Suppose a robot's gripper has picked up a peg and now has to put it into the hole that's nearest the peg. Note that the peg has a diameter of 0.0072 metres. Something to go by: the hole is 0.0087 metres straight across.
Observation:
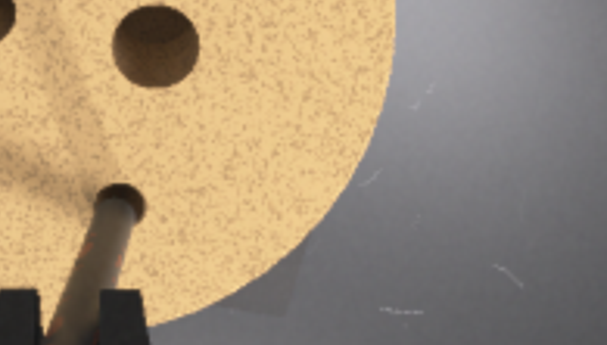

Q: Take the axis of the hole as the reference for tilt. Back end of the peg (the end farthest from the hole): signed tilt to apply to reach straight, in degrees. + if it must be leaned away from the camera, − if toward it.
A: 8°

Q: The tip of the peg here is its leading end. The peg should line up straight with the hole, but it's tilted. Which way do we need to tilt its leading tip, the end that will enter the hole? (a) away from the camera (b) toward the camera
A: b
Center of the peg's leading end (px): (114, 217)
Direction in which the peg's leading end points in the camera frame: [0.05, -0.23, 0.97]
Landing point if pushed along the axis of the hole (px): (115, 215)
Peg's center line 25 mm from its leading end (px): (98, 266)

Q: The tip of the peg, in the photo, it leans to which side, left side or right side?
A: right

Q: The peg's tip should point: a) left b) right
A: a
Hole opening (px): (120, 206)
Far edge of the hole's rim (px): (118, 228)
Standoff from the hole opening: 1 mm

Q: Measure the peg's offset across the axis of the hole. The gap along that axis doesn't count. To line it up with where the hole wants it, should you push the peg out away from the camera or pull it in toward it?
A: Pull in

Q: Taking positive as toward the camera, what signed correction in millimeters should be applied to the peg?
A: +2 mm
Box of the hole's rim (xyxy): [95, 183, 144, 228]
